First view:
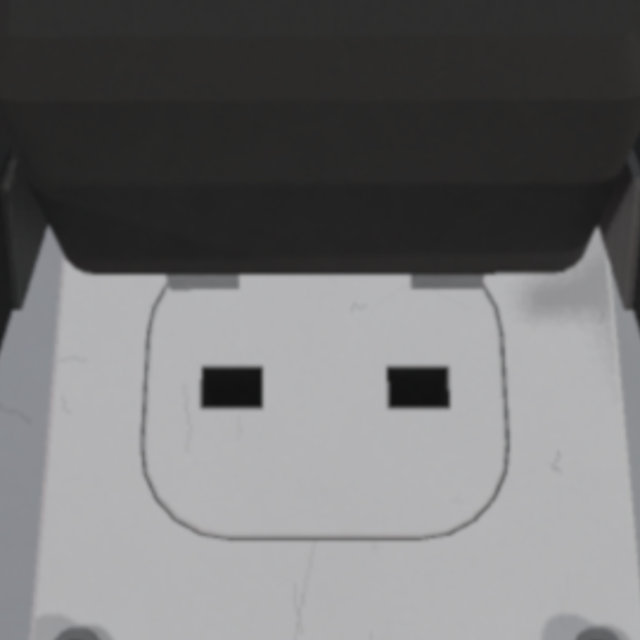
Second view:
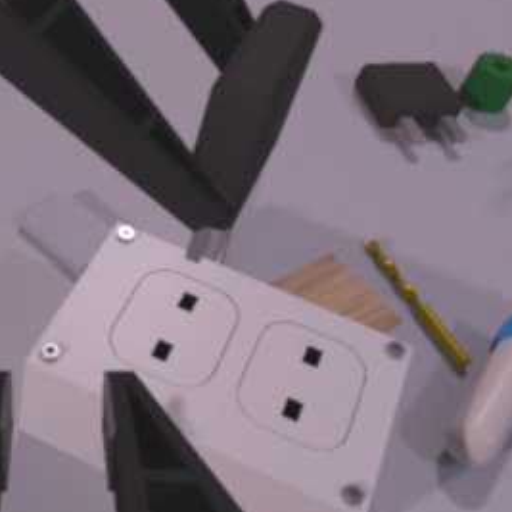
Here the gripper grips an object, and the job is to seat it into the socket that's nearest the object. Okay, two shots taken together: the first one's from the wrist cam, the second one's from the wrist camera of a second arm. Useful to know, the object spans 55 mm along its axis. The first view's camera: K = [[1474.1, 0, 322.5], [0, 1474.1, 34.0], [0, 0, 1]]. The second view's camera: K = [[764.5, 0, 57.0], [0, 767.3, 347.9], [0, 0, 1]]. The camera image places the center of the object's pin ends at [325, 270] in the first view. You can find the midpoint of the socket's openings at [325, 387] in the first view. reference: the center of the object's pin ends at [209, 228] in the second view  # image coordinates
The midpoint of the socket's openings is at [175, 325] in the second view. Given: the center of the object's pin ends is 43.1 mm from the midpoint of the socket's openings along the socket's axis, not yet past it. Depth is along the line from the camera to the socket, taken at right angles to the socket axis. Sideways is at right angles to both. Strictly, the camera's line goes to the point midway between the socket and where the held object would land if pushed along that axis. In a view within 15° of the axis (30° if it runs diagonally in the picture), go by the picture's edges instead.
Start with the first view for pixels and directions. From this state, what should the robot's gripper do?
It's lined up and straight, so push it straight in.
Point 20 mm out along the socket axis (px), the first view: [325, 340]
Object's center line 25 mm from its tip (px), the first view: [323, 165]
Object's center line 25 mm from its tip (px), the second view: [235, 155]
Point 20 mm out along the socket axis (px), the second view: [189, 284]
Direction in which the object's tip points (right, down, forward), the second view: [-0.09, 0.58, 0.81]
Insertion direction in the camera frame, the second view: [-0.09, 0.58, 0.81]
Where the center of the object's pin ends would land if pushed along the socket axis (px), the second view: [175, 325]
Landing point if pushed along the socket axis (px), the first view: [324, 387]
